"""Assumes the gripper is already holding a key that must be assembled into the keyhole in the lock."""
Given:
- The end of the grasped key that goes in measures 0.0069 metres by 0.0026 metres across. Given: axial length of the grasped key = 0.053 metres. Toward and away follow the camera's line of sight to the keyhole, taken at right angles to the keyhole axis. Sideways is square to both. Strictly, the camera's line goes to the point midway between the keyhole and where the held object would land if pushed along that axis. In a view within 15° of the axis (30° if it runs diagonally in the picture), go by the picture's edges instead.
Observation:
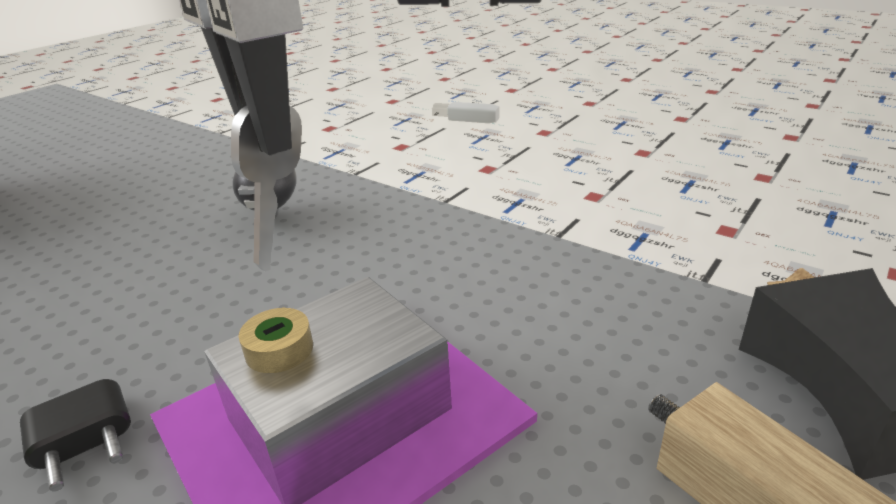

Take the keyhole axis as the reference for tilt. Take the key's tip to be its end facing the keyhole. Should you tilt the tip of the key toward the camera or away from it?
away

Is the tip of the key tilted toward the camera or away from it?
toward

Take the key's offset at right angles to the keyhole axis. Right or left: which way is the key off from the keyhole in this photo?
It's off to the right.

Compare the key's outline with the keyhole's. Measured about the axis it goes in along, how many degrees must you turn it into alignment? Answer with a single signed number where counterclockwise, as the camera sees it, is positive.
-16 degrees

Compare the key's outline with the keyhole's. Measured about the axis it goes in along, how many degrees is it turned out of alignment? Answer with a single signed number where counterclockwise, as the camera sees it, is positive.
+16 degrees

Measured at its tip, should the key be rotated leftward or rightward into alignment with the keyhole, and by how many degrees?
Rightward, 14°

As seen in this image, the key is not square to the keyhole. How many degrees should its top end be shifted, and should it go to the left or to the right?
14 degrees, to the left

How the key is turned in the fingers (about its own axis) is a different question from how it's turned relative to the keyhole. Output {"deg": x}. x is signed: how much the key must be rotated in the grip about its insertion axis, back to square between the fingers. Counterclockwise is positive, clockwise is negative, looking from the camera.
{"deg": -16}

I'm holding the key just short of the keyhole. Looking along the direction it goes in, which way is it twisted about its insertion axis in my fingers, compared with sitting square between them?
Counterclockwise

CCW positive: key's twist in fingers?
+16°
